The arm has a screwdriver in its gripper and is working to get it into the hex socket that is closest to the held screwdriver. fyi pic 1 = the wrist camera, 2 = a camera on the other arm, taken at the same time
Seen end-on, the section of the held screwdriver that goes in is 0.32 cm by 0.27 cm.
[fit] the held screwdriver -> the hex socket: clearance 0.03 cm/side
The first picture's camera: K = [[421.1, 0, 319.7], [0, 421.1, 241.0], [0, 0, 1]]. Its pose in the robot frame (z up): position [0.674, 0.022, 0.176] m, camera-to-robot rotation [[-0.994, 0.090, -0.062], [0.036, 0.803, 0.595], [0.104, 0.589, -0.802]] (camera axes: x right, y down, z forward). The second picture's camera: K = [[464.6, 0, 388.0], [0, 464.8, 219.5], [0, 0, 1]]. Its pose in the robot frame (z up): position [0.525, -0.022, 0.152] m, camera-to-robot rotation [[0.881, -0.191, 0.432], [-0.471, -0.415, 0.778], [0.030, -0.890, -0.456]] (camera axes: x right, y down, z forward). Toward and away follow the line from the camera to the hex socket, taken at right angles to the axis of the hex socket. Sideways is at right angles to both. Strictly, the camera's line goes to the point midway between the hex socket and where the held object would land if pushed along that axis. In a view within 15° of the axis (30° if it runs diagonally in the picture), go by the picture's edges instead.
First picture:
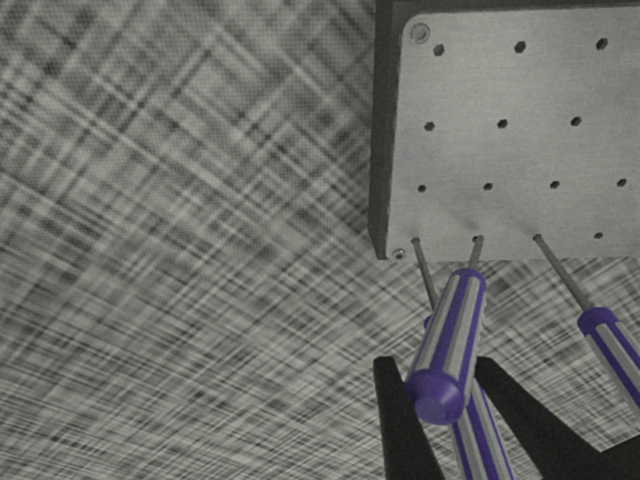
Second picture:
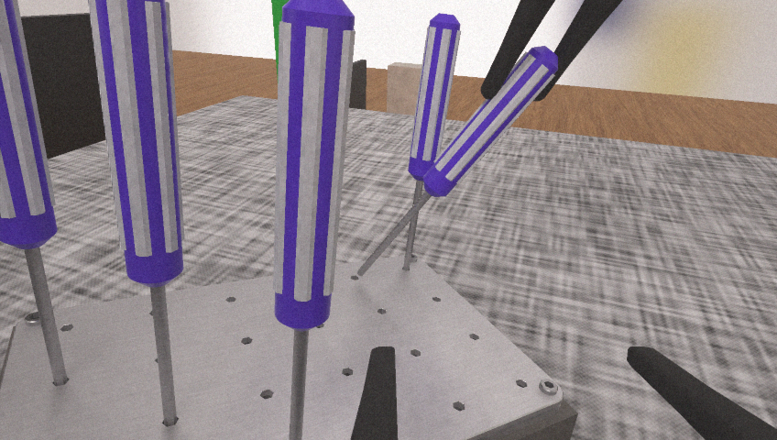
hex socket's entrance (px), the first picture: [476, 239]
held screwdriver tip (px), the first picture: [480, 237]
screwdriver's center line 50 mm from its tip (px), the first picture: [467, 283]
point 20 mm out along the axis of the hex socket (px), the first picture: [491, 269]
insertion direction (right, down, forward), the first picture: [0.00, -0.60, 0.80]
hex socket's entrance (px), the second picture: [354, 277]
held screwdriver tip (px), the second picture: [359, 274]
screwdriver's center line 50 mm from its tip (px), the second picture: [432, 188]
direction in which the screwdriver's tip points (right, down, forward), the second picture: [-0.59, 0.71, 0.39]
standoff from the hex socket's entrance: 4 mm
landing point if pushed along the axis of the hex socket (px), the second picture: [358, 281]
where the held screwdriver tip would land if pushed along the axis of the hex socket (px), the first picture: [477, 232]
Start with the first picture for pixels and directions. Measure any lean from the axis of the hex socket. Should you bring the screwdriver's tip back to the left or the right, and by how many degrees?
The left, 12°
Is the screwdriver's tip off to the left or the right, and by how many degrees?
The right, 12°
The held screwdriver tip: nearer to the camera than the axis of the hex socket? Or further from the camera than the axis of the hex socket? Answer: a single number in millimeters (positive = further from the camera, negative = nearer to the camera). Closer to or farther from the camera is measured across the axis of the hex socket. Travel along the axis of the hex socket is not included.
-3
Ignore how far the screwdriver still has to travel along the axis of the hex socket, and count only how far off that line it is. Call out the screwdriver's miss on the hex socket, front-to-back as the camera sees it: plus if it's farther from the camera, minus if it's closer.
-3 mm
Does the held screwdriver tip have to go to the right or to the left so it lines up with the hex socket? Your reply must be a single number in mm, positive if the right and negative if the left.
-2
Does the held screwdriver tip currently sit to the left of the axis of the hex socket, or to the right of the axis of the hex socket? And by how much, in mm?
right, 2 mm
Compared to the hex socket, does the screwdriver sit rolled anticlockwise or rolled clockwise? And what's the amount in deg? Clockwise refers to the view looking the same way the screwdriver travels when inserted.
Can't tell exactly from this view: probably between 27 deg clockwise and 10 deg anticlockwise. I'd look again from closer, or from another side.
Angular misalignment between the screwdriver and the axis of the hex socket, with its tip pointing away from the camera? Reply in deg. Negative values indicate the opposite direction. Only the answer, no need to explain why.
28
